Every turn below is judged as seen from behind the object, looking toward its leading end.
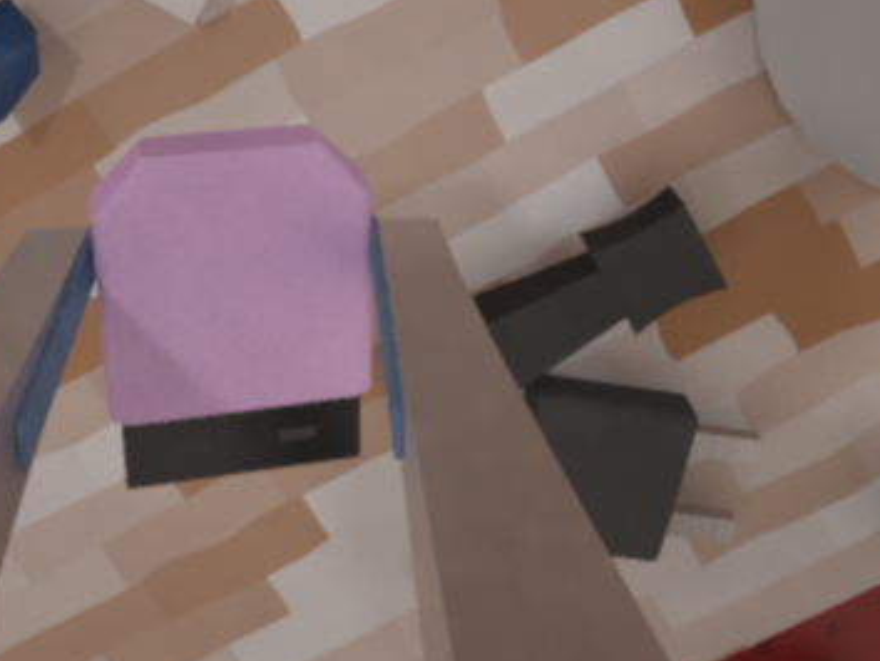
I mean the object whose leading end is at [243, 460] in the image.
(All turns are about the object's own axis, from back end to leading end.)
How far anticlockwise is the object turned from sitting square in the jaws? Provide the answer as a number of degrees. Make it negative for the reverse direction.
10
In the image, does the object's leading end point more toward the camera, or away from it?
Away
